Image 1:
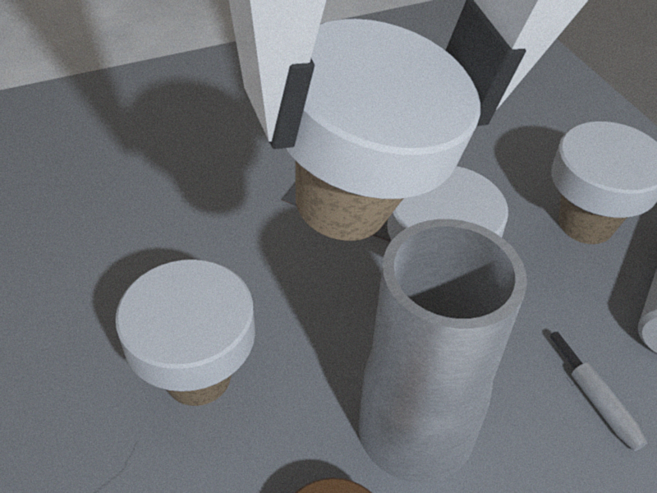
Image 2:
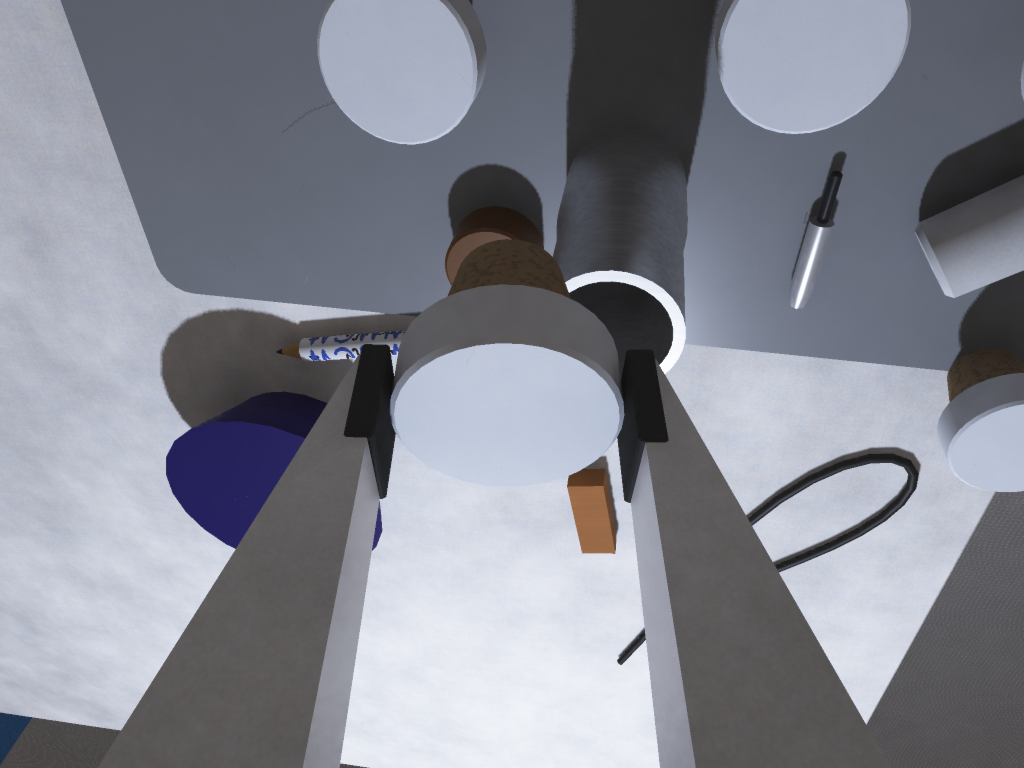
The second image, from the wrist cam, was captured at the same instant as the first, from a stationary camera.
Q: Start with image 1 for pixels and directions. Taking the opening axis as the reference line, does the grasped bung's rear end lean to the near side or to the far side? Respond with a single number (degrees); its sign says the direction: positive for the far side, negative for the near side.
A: -1.1

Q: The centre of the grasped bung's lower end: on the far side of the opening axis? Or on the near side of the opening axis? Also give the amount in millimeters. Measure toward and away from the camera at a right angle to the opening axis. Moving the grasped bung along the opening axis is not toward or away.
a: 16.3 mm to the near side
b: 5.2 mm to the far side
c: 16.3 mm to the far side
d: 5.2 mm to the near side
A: b

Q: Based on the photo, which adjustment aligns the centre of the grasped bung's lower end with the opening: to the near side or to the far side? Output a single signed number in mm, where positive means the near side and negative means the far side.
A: 5.2

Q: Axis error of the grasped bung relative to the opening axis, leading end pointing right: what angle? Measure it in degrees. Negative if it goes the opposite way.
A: -11.4

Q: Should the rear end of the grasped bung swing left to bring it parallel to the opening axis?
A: yes
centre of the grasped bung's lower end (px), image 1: [340, 204]
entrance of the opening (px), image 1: [454, 270]
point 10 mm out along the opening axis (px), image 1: [460, 245]
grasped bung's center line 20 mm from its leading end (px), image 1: [359, 150]
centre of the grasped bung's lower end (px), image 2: [509, 282]
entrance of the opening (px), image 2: [609, 334]
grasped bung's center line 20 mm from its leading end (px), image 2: [508, 342]
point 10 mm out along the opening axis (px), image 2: [607, 357]
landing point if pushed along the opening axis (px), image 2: [519, 252]
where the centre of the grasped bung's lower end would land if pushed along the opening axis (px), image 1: [338, 239]

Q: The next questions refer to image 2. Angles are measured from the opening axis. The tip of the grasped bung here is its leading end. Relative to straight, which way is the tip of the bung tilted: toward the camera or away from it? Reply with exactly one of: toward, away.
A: toward
